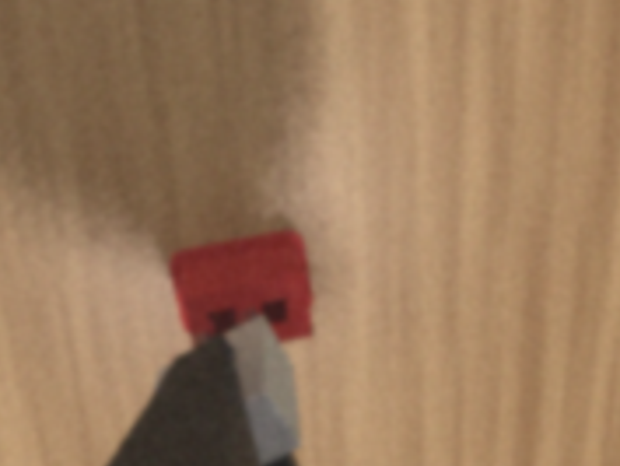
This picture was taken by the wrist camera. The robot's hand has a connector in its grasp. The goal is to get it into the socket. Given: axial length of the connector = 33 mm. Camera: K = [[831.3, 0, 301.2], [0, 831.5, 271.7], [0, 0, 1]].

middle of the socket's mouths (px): [249, 318]
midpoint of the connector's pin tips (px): [227, 327]
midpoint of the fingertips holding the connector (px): [231, 387]
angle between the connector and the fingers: 0 deg
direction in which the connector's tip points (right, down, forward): [-0.06, -0.38, 0.92]
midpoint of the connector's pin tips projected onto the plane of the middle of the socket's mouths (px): [227, 325]

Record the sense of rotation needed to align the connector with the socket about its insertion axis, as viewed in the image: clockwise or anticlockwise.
clockwise

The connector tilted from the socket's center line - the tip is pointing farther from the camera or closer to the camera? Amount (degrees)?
Hard to tell from this view: somewhere between 16 deg closer and 14 deg farther. A closer look or another angle would help.

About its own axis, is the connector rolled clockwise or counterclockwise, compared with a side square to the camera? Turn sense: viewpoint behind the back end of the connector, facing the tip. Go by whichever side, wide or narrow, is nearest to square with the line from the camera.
counterclockwise

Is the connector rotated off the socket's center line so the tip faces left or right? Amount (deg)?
Hard to tell from this view: probably between 6 deg left and 23 deg right. I'd look again from closer, or from another side.

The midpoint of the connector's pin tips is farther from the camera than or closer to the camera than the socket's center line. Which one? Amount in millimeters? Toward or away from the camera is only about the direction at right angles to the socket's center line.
farther, 0.7 mm

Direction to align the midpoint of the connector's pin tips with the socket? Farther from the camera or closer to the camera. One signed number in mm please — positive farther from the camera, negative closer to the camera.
-0.7

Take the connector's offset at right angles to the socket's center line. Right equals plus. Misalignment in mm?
-3.6 mm

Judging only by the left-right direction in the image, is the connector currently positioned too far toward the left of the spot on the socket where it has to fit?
Yes
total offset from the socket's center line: 3.7 mm
